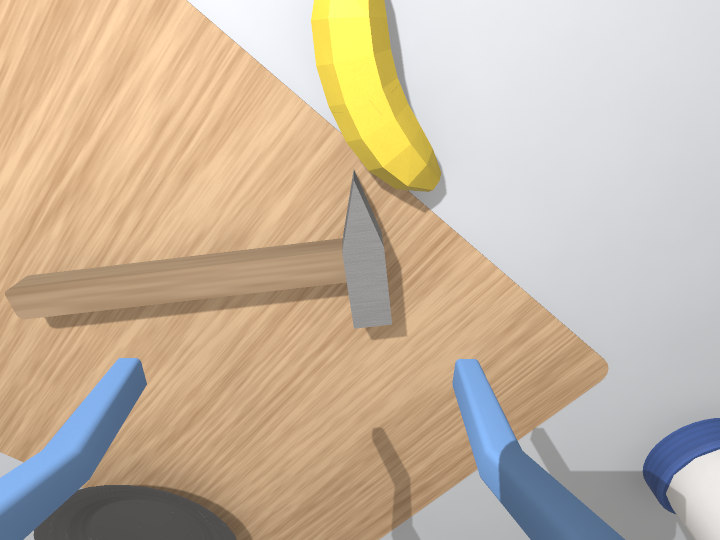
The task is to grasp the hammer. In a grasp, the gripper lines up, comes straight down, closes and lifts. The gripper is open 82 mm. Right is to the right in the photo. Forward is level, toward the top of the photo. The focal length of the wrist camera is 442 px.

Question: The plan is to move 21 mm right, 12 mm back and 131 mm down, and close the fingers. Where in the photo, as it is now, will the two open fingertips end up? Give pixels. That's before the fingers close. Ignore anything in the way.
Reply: (288, 227) and (439, 229)

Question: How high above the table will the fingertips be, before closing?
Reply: 11 mm

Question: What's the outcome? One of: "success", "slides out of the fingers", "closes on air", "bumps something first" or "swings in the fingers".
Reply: success
